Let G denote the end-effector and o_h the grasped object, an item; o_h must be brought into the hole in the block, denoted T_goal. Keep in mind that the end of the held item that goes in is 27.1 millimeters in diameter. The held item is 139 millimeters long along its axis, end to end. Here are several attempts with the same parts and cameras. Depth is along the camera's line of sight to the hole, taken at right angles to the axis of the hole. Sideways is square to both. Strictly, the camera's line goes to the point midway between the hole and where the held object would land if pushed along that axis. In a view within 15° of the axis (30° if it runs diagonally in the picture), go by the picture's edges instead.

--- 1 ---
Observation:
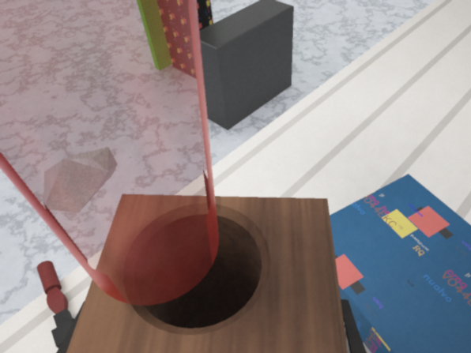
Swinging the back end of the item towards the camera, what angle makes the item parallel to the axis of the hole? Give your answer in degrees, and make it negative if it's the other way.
-5

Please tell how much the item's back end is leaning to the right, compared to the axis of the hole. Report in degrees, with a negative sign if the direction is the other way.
0

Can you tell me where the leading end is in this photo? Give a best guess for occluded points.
(155, 244)

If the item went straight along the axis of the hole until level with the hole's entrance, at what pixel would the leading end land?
(162, 262)

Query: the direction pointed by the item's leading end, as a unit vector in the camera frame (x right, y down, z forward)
[-0.03, 0.59, 0.80]

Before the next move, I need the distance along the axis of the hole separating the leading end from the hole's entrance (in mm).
7.9

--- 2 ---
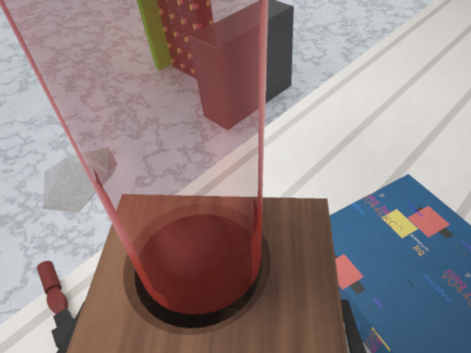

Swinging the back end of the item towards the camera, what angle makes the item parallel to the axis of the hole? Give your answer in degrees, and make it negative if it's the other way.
0

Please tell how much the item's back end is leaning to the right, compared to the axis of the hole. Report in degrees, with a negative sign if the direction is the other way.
0

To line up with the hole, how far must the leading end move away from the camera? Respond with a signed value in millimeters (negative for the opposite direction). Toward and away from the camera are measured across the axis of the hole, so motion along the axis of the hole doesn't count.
0.4

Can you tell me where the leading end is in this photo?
(201, 257)

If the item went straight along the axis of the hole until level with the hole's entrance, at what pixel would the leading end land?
(202, 260)

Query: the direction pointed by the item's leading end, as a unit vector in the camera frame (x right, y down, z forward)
[0.00, 0.65, 0.76]

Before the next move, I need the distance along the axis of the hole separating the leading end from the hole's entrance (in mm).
1.5

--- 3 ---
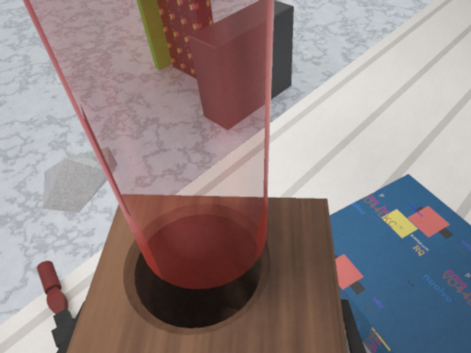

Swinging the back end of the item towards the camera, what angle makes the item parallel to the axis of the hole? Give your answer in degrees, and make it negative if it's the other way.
0

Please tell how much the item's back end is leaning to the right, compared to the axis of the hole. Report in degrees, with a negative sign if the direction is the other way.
0

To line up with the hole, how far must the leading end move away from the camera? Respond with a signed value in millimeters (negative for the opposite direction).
-1.9

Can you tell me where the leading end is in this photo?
(204, 233)

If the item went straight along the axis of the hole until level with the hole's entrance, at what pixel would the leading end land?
(208, 250)

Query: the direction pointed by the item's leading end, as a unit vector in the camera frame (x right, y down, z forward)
[0.01, 0.65, 0.76]

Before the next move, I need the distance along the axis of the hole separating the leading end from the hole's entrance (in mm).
7.3

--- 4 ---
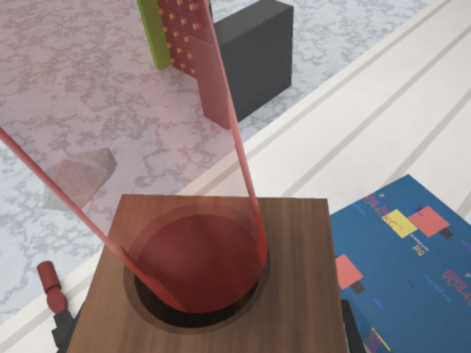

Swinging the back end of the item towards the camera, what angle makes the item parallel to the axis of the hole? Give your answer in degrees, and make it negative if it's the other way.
-1

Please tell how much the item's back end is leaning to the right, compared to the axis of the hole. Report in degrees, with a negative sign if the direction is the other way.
-9

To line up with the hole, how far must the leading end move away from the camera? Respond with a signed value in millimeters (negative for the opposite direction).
1.1

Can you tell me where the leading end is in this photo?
(207, 253)

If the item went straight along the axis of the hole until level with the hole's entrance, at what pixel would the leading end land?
(209, 262)

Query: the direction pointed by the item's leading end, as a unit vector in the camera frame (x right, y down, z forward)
[0.15, 0.59, 0.79]

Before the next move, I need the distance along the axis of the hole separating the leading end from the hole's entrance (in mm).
3.9

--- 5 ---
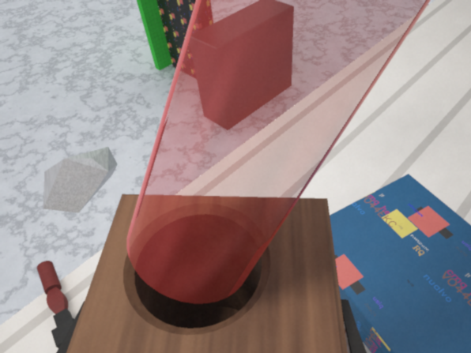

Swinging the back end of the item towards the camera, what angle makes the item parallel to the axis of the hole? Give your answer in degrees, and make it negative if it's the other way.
2

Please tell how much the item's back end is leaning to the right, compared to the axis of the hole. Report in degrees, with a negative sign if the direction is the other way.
25

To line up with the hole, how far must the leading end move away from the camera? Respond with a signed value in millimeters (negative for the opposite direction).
0.1

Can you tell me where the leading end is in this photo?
(190, 250)

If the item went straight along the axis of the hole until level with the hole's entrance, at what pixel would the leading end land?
(193, 262)

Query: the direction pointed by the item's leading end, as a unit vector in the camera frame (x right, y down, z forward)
[-0.39, 0.71, 0.58]

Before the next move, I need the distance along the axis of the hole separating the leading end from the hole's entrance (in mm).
5.4

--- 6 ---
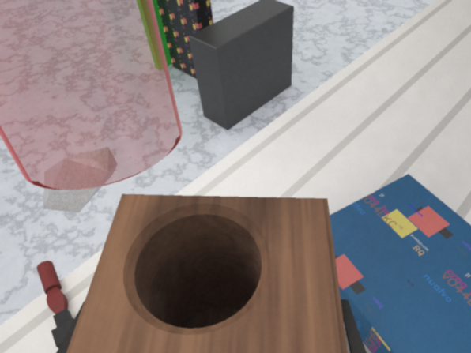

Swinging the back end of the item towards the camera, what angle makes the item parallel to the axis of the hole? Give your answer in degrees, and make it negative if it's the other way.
14

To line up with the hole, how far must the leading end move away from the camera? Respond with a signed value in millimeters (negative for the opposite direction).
-10.1

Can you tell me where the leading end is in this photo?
(107, 148)

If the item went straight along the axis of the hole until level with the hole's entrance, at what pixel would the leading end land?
(146, 240)

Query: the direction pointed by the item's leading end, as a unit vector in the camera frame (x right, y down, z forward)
[0.09, 0.80, 0.59]

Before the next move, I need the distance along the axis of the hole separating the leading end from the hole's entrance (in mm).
30.1
